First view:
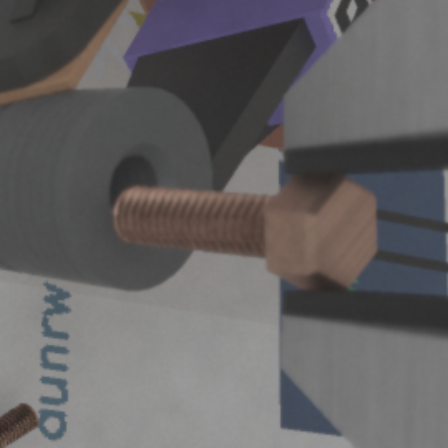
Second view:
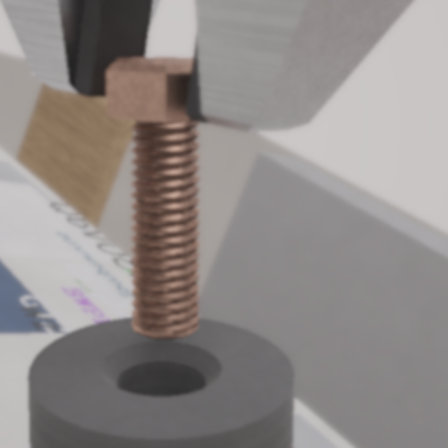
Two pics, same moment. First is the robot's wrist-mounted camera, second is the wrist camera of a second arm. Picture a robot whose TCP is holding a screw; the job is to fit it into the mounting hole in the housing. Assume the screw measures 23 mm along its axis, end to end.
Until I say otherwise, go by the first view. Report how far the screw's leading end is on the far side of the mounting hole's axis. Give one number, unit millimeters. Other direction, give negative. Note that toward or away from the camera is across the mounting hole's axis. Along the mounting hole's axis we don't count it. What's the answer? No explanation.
-3.3
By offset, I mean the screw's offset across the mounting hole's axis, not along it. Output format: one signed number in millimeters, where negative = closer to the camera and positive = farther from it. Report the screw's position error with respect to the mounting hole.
-3.3
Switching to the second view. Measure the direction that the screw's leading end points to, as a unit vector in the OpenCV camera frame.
[0.00, 0.99, 0.16]
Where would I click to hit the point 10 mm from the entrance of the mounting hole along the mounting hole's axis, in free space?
(161, 249)
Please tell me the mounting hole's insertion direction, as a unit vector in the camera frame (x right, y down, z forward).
[0.00, 0.99, 0.16]
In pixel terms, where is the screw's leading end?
(165, 326)
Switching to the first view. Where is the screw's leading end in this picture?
(131, 214)
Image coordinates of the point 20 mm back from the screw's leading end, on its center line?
(312, 231)
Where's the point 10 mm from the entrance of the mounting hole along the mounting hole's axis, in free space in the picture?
(224, 195)
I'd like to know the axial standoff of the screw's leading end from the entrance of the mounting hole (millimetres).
1.7 mm
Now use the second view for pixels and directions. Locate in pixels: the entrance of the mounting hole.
(161, 366)
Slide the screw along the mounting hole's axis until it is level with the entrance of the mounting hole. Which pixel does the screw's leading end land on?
(165, 345)
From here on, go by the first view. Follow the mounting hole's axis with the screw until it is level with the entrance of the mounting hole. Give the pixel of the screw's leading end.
(118, 213)
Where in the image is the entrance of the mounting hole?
(143, 190)
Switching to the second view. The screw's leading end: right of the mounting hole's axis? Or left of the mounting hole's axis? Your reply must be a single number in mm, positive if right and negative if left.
0.3
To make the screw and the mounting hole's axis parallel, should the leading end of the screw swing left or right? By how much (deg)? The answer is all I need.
0 degrees
